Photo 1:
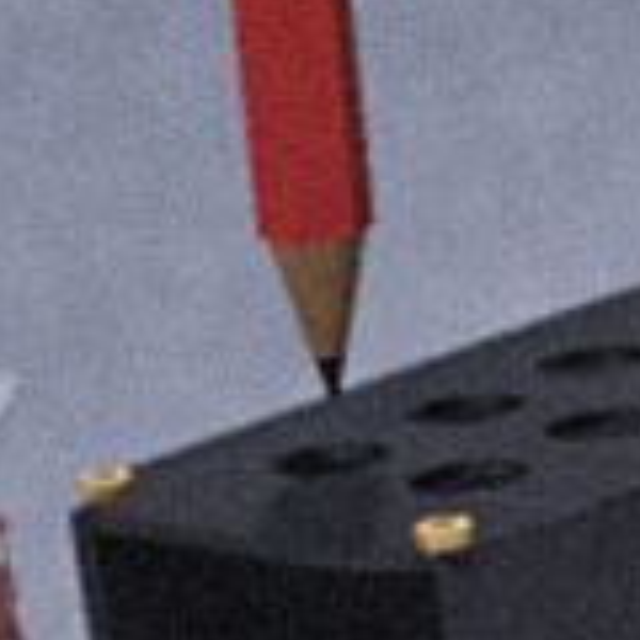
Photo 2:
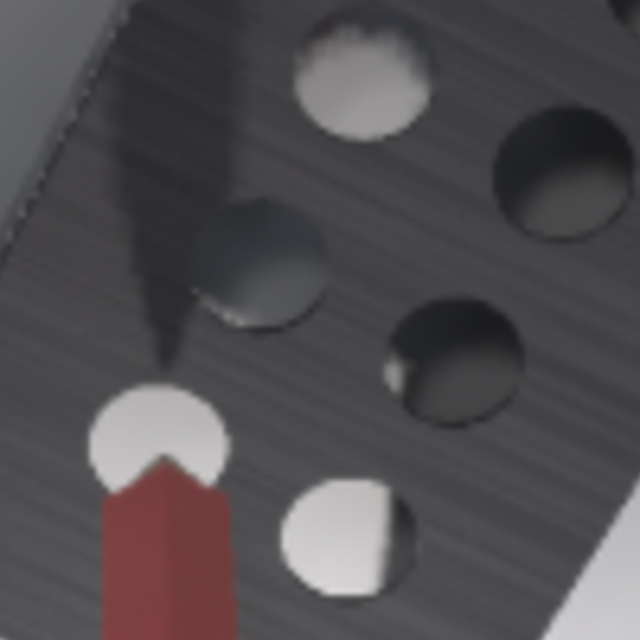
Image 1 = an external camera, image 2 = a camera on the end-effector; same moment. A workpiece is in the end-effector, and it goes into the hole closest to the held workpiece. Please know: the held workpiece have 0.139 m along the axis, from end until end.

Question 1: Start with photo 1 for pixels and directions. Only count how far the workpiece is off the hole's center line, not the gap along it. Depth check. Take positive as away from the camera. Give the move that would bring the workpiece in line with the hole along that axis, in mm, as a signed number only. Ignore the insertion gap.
-1.3

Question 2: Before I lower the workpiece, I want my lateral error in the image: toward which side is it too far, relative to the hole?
The right.

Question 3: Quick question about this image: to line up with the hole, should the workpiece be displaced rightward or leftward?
It should be displaced leftward.

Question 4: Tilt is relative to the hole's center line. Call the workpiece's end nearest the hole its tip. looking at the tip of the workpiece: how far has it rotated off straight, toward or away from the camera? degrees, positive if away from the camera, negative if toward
-1.6°

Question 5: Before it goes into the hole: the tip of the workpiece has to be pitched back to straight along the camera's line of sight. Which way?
Away from the lens

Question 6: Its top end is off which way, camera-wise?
Away from the camera.

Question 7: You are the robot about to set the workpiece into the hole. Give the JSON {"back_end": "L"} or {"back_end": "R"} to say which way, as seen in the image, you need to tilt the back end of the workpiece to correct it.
{"back_end": "L"}

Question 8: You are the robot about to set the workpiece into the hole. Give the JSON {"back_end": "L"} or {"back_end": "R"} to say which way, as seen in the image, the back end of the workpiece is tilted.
{"back_end": "R"}
